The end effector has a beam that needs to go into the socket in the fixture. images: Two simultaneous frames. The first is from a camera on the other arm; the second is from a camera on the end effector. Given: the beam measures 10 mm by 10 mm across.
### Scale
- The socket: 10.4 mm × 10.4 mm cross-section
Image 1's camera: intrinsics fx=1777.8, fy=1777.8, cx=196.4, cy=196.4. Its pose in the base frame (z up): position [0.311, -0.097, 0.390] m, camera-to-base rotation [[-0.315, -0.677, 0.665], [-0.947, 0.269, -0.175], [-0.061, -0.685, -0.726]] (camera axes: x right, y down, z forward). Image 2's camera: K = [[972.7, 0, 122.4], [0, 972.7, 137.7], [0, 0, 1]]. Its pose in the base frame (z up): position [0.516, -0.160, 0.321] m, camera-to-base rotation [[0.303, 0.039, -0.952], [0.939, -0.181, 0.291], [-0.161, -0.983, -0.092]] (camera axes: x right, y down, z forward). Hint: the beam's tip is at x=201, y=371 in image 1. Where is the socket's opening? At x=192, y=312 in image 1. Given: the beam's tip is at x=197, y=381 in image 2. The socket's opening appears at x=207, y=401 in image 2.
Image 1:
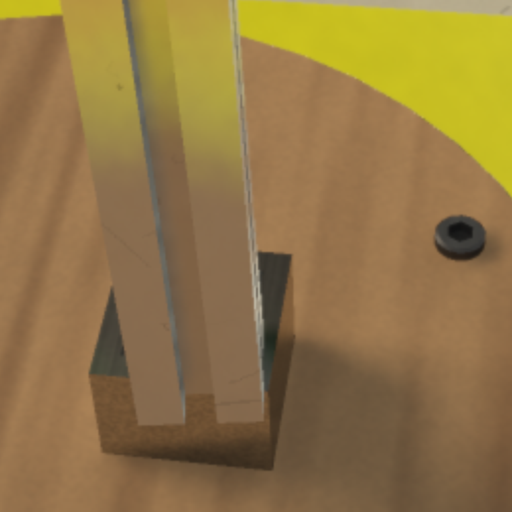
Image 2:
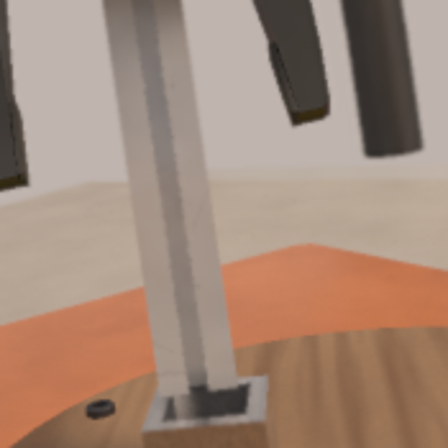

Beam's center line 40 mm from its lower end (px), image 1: x=156, y=19
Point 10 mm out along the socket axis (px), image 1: x=185, y=232
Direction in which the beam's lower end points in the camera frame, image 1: [0.07, 0.64, 0.77]
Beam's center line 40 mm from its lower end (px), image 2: x=153, y=82
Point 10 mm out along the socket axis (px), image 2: x=195, y=325
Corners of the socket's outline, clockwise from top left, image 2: x=172, y=390, x=250, y=382, x=246, y=414, x=161, y=422
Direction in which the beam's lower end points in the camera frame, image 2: [0.15, 0.99, 0.03]
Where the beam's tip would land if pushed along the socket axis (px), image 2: x=198, y=384
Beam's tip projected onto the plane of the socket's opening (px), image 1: x=202, y=374
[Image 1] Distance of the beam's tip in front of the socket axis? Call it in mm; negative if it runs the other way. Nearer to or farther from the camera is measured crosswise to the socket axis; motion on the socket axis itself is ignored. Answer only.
6.7
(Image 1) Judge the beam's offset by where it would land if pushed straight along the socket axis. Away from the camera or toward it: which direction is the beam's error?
Toward the camera.
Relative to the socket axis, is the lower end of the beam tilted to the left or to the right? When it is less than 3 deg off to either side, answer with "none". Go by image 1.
none
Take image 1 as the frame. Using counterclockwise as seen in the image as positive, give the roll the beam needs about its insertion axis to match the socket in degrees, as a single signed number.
-9
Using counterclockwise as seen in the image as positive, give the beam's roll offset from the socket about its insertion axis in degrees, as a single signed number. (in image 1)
9
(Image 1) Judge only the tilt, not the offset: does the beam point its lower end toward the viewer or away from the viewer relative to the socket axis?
Away
